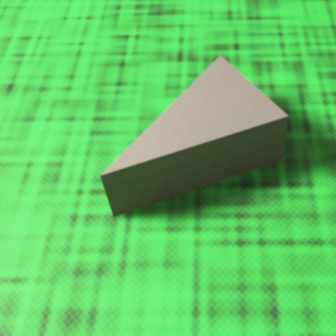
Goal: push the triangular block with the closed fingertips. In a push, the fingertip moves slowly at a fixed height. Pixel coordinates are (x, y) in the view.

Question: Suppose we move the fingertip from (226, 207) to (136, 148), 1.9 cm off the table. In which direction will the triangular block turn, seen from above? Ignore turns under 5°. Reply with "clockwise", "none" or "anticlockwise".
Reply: clockwise

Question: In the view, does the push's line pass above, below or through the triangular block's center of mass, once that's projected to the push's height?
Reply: Below it

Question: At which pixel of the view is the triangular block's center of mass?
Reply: (207, 134)

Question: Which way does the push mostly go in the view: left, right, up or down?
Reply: left
